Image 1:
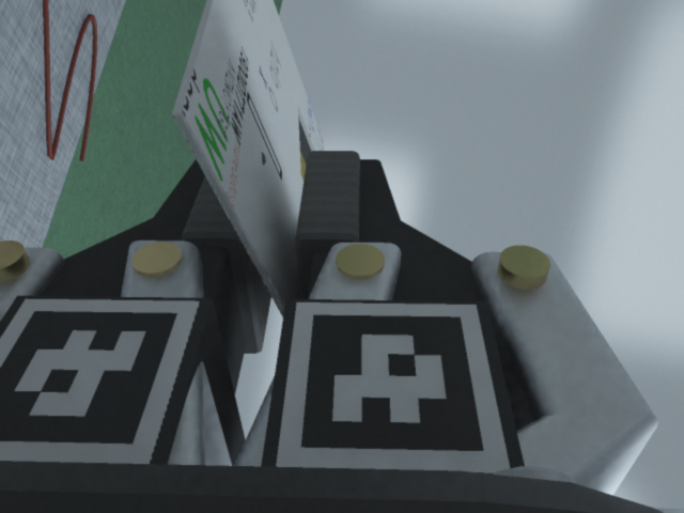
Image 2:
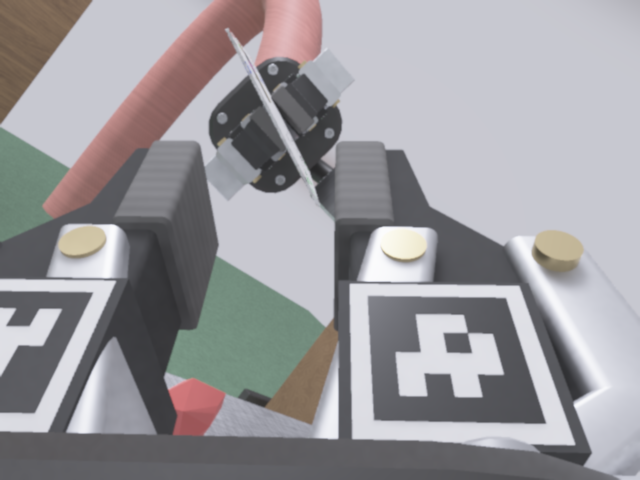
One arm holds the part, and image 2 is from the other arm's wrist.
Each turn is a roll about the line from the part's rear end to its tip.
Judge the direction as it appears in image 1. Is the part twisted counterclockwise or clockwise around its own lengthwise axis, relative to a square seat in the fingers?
counterclockwise
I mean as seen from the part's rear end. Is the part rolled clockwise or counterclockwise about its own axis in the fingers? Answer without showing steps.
counterclockwise
